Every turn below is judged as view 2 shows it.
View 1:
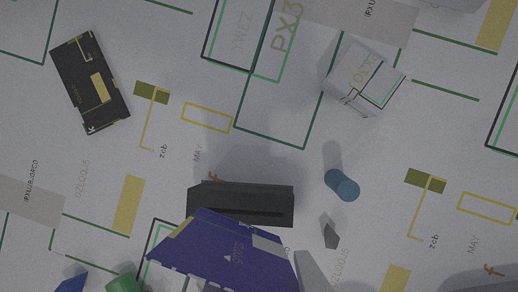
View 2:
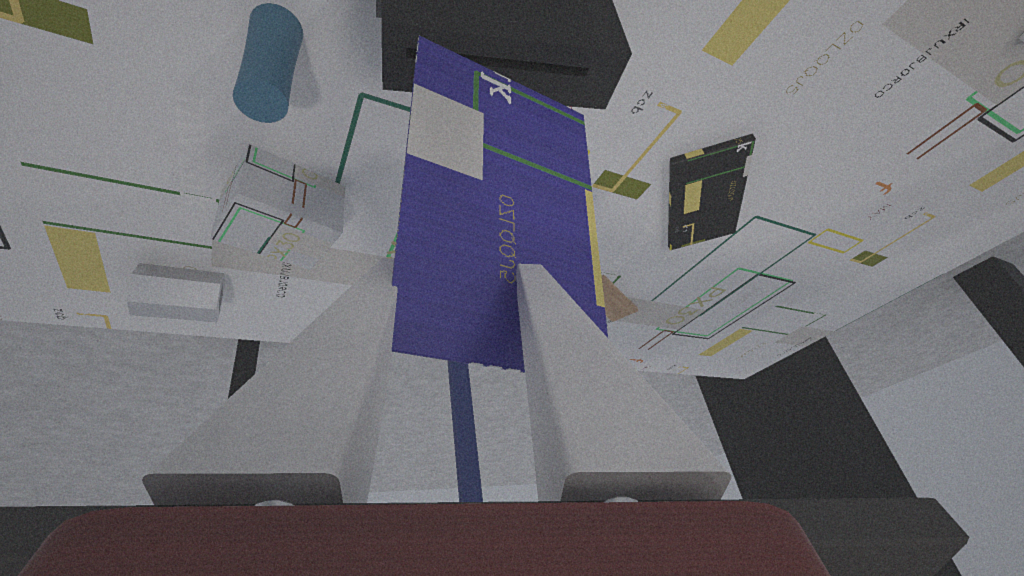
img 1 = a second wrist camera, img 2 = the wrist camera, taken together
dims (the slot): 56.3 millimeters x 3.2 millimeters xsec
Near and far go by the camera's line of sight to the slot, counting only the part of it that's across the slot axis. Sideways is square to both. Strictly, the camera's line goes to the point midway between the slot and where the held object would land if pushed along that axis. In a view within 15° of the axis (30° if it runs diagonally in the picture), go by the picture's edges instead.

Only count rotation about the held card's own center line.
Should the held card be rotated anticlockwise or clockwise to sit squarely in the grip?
Anticlockwise
